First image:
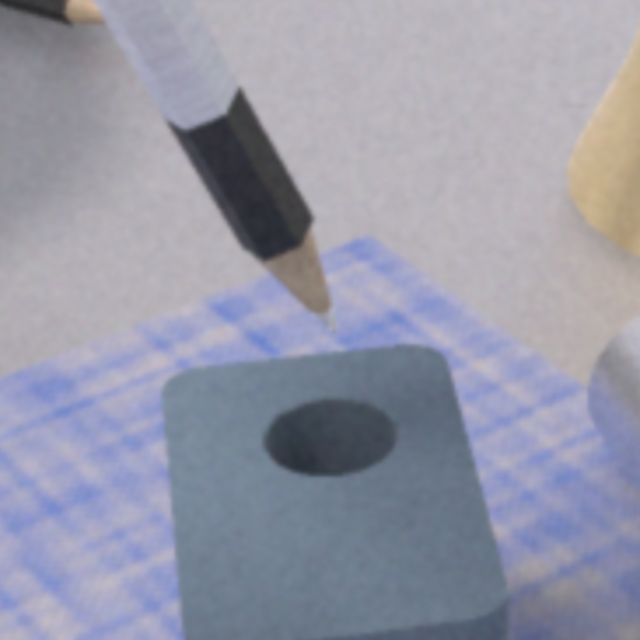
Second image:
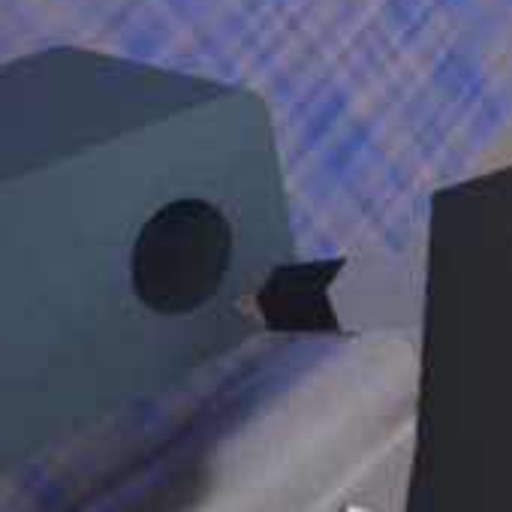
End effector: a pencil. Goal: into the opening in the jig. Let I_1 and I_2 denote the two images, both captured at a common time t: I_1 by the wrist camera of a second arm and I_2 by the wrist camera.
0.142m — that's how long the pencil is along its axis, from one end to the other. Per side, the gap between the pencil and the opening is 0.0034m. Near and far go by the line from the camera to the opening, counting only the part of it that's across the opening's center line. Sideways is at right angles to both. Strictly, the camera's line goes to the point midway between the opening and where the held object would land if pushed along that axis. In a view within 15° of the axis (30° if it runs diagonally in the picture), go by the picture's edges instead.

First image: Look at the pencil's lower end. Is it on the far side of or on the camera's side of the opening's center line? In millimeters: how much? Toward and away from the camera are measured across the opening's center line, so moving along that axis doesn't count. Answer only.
camera's side, 3 mm
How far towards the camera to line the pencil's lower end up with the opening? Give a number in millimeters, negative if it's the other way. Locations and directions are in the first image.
-3
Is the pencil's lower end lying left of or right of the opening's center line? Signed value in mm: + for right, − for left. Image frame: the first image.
+1
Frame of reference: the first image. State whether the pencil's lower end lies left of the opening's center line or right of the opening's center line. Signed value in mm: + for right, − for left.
+1
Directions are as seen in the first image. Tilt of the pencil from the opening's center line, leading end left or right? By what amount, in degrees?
right, 19°
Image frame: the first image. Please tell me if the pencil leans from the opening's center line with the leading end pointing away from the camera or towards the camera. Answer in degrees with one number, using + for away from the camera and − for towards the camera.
+10
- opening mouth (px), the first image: (331, 435)
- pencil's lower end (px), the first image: (334, 330)
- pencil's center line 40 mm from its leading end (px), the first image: (181, 67)
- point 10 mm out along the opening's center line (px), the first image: (325, 365)
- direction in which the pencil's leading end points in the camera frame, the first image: [0.30, 0.66, 0.69]
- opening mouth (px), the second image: (183, 257)
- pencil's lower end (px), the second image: (240, 303)
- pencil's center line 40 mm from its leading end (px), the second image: (383, 294)
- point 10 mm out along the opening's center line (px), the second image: (226, 274)
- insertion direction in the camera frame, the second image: [-0.69, -0.10, 0.72]
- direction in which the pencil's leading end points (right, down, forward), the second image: [-0.49, 0.19, 0.85]
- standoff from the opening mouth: 16 mm
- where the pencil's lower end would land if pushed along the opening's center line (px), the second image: (167, 272)
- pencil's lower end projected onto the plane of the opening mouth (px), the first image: (343, 448)
